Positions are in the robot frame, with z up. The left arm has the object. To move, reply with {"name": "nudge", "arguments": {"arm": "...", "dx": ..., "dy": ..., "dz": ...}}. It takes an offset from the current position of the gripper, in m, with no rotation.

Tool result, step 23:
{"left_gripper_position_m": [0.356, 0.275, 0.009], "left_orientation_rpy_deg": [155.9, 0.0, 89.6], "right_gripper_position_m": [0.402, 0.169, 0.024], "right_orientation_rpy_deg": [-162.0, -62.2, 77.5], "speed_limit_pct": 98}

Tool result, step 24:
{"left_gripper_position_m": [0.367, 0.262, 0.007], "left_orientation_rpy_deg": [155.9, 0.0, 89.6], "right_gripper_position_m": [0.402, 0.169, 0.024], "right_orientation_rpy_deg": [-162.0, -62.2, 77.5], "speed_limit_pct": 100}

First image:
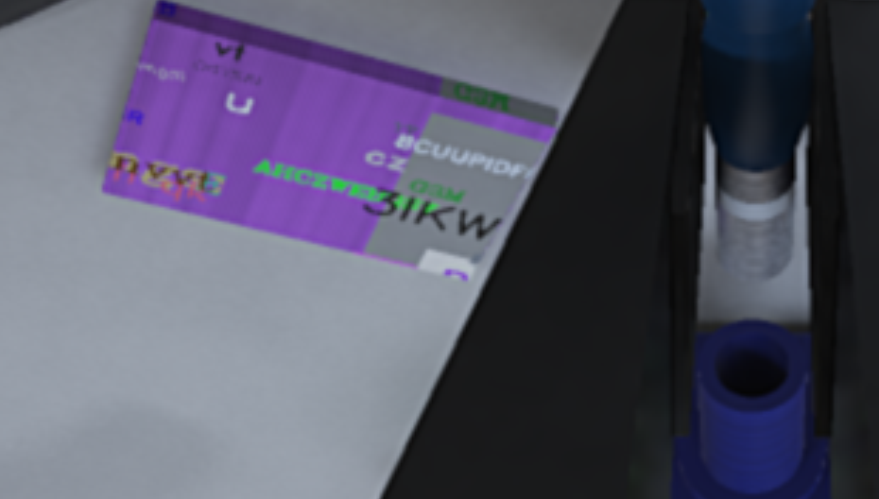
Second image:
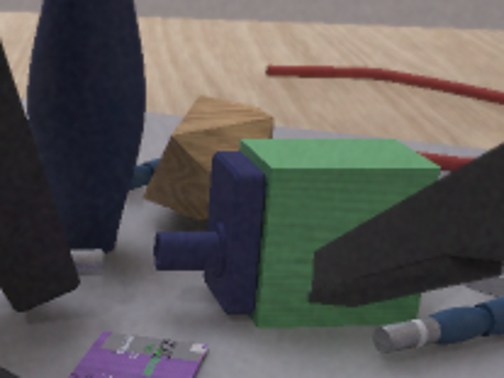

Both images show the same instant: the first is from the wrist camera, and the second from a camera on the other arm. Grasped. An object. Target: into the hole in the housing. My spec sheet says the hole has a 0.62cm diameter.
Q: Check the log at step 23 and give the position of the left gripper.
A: [0.356, 0.275, 0.009]
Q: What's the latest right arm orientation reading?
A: [-162.0, -62.2, 77.5]
